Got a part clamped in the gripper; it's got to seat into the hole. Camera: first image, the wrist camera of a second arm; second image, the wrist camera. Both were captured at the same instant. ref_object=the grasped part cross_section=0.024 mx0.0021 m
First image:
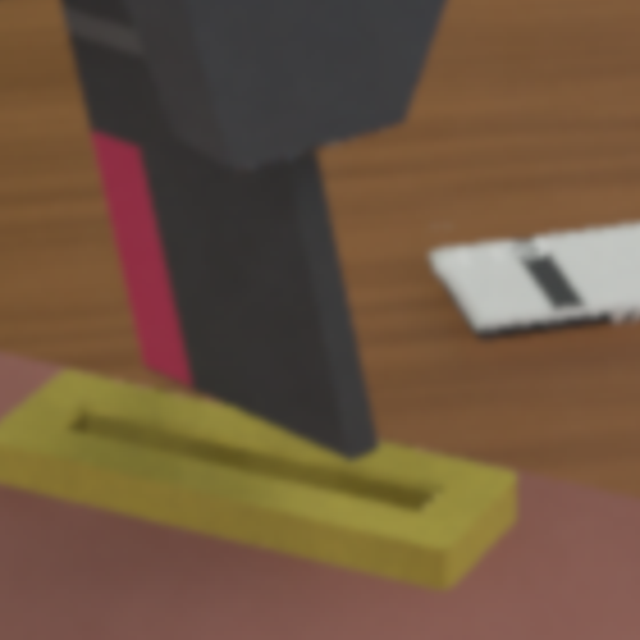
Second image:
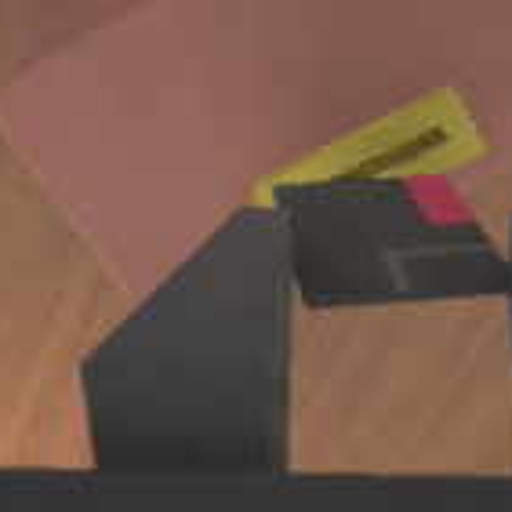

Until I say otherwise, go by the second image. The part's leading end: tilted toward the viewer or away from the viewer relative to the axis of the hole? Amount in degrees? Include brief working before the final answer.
Leading end at [358, 185]
30 mm back along its center line: [408, 286]
If it were straight, that would be at [364, 310]
The difference has a component of 19.4 px toward the viewer
At about 7.25 px/mm, that's 19.4 / 7.25 = 2.7 mm
Its tail end leans asin(2.7 / 30) = 5° that way, so its leading end points away from the viewer
So: 5 deg away
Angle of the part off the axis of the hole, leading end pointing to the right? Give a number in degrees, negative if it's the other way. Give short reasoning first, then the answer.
Leading end at [358, 185]
30 mm back along its center line: [408, 286]
If it were straight, that would be at [364, 310]
The difference has a component of 45.1 px to the right
At about 8.81 px/mm, that's 45.1 / 8.81 = 5.1 mm
Its tail end leans asin(5.1 / 30) = 10° that way, so its leading end points to the left
So: -10
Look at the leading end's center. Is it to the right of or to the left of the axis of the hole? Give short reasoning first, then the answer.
Leading end at [358, 185], hole at [366, 171]
Gap along the axis ≈ 3.7 mm
Pushed straight in, it lands at [358, 172]
Its miss has a component of 8.6 px to the left
Scale that way ≈ 7.11 px/mm
Offset = 8.6 / 7.11 = 1.2 mm
So: left
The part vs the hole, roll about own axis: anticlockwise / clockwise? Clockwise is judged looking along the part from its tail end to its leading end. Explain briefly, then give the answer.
Across its leading end, its midline runs from [272, 191] to [443, 179]
Matched to the hole, that would run from [284, 228] to [434, 141]
So it's rolled about 29° clockwise
So: clockwise
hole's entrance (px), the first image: [247, 455]
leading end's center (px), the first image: [258, 409]
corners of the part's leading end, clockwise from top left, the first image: [145, 370], [173, 359], [380, 450], [350, 464]
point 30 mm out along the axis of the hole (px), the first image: [233, 3]
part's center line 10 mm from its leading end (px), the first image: [225, 258]
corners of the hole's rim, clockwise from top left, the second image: [286, 201], [441, 125], [450, 141], [295, 215]
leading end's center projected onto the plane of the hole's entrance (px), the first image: [259, 462]
